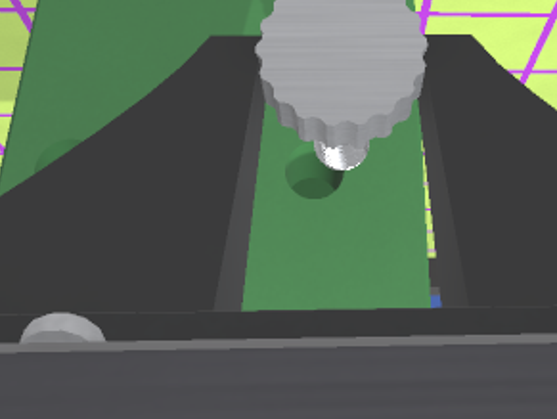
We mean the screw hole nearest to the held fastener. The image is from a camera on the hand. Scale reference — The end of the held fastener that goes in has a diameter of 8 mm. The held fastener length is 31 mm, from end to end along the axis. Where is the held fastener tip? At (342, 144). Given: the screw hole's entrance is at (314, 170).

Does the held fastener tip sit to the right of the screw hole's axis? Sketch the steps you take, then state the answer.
Tip at (342, 144), screw hole at (314, 170)
Gap along the axis ≈ 8.5 mm
Pushed straight in, it lands at (338, 164)
Its miss has a component of 23.4 px to the right
Scale that way ≈ 6.68 px/mm
Offset = 23.4 / 6.68 = 3.5 mm
Answer: yes
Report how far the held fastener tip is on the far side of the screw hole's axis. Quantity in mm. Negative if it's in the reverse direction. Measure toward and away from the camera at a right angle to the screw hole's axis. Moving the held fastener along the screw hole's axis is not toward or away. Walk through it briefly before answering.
Tip at (342, 144), screw hole at (314, 170)
Gap along the axis ≈ 8.5 mm
Pushed straight in, it lands at (338, 164)
Its miss has a component of 7.8 px further from the camera
Scale that way ≈ 6.48 px/mm
Offset = 7.8 / 6.48 = 1.2 mm
Answer: 1.2
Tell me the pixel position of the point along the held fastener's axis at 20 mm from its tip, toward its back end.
(342, 85)
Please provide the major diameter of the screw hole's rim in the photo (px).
59 px
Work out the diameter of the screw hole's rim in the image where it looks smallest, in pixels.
57 px
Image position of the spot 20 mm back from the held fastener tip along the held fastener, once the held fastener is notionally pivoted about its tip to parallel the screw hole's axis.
(351, 85)
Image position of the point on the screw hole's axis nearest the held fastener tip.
(316, 149)
